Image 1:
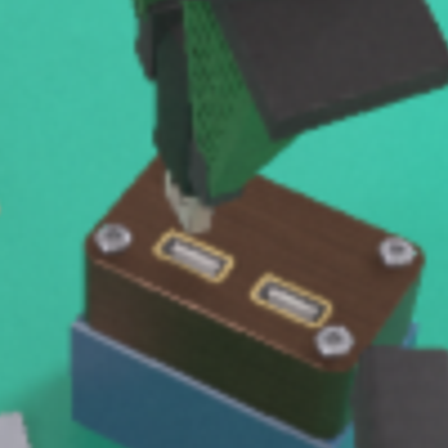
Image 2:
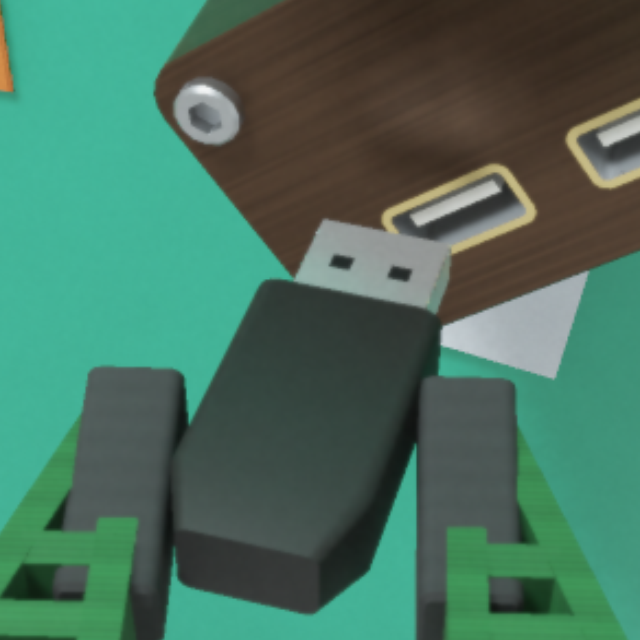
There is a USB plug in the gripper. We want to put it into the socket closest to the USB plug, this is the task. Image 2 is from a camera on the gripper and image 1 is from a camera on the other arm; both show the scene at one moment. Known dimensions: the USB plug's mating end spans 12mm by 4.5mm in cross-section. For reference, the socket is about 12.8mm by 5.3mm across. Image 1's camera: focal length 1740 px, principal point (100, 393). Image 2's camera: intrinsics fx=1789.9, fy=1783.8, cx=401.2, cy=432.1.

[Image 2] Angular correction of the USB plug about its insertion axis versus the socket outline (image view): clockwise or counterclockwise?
counterclockwise
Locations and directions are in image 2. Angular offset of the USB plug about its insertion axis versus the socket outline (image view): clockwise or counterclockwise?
clockwise
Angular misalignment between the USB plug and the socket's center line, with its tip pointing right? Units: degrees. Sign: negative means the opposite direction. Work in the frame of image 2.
0.0
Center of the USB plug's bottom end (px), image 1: (187, 210)
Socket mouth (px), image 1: (193, 256)
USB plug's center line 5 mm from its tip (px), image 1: (188, 191)
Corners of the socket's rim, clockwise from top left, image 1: (171, 233), (230, 261), (216, 279), (157, 251)
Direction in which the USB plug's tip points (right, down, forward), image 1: [-0.01, 0.61, 0.79]
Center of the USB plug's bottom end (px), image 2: (386, 249)
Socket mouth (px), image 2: (457, 215)
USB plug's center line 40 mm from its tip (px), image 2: (249, 566)
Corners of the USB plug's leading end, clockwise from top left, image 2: (323, 217), (452, 242), (449, 281), (322, 256)
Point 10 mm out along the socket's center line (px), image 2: (432, 280)
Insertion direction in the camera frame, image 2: [0.25, -0.67, 0.70]
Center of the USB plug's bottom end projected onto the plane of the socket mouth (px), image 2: (406, 202)
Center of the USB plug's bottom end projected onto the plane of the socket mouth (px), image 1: (185, 237)
